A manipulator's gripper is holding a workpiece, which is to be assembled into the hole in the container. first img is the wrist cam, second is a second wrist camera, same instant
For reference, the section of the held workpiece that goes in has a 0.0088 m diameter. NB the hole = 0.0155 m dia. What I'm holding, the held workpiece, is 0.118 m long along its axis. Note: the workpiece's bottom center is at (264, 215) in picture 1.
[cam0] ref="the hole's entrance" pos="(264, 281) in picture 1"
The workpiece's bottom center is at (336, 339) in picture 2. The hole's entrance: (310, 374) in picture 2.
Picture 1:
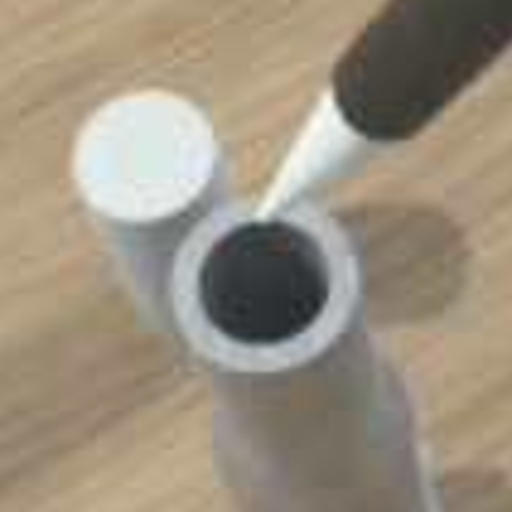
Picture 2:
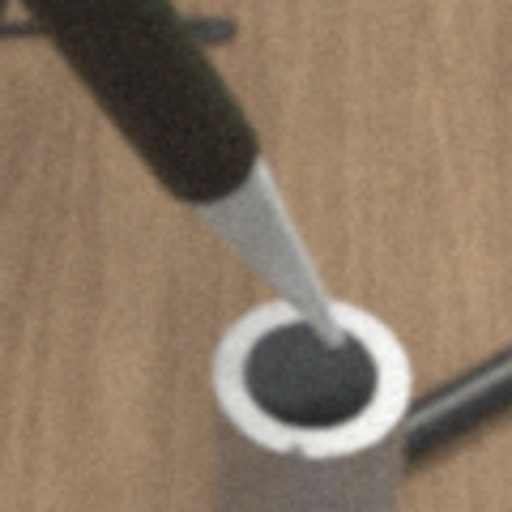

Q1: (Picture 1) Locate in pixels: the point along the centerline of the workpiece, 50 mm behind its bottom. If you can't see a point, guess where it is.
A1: (397, 75)

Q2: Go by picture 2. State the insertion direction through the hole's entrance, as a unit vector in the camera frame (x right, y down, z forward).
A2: [0.14, 0.70, 0.70]

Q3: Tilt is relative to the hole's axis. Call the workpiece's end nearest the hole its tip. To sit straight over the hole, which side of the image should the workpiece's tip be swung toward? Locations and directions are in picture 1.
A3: Right

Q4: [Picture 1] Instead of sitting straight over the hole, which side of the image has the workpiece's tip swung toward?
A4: Left

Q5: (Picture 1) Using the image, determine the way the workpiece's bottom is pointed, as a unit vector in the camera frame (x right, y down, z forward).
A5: [-0.35, 0.34, 0.87]

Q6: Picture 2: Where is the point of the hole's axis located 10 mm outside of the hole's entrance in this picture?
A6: (312, 321)

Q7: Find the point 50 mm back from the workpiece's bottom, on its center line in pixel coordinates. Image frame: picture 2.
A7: (191, 133)

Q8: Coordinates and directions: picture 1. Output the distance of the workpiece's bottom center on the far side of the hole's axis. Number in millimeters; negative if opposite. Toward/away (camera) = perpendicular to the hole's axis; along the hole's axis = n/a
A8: 3

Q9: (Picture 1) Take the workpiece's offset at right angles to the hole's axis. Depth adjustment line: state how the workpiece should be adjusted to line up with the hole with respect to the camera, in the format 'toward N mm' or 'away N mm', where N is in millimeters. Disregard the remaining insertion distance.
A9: toward 3 mm

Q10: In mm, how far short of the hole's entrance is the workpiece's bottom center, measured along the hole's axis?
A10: 11 mm

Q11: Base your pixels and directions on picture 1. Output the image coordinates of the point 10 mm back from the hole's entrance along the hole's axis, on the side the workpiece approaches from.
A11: (253, 250)

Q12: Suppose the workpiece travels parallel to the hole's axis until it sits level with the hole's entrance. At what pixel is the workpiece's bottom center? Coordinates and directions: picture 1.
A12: (275, 251)

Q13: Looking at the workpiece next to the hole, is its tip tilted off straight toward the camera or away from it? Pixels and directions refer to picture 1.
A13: Its tip is tilted off away from the camera.

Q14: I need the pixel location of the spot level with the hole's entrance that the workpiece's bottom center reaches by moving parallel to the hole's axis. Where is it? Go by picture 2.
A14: (334, 396)

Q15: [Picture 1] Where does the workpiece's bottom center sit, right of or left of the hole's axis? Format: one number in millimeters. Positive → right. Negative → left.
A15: 2

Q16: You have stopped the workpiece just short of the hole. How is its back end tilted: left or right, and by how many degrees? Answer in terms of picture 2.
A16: Left, 16°

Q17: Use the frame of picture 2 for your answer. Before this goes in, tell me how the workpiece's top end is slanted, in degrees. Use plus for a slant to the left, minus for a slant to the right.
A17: +16°
